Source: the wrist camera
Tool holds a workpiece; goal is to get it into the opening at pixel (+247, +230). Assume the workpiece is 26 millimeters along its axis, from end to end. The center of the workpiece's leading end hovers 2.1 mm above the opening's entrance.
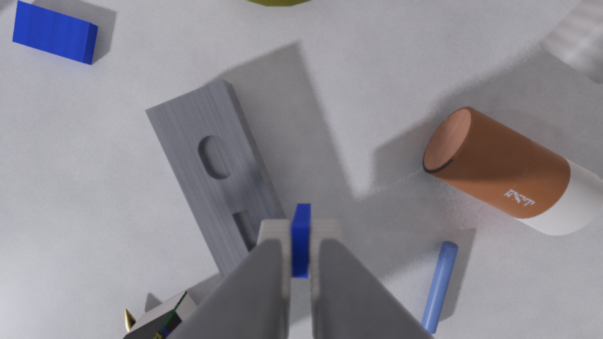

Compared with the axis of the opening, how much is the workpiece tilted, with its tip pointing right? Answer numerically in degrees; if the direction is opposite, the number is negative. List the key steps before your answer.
Tip at [304, 223]
20 mm back along its center line: [300, 245]
If it were straight, that would be at [304, 245]
The difference has a component of 4.0 px left
At about 3.47 px/mm, that's 4.0 / 3.47 = 1.2 mm
Its tail end leans asin(1.2 / 20) = 3° that way, so its tip points right
Answer: 3
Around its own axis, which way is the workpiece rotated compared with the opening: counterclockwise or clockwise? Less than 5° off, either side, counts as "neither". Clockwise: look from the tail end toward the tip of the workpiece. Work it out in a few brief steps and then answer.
Across its tip, its midline runs from [297, 222] to [310, 223]
Matched to the opening, that would run from [298, 225] to [310, 220]
So it's rolled about 21° clockwise
Answer: Clockwise
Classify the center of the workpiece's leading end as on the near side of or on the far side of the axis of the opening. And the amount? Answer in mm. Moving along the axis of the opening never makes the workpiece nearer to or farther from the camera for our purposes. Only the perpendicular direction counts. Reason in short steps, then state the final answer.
Tip at [304, 223], opening at [247, 230]
Gap along the axis ≈ 2.1 mm
Pushed straight in, it lands at [304, 221]
Its miss has a component of 22.6 px to the near side
Scale that way ≈ 2.66 px/mm
Offset = 22.6 / 2.66 = 8.5 mm
Answer: Near side, 8.5 mm
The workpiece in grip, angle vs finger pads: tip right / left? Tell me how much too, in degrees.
Right, 3°
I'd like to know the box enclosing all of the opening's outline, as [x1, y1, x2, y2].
[231, 208, 263, 252]
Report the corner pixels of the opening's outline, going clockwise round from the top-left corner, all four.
[231, 214], [246, 208], [263, 247], [248, 252]
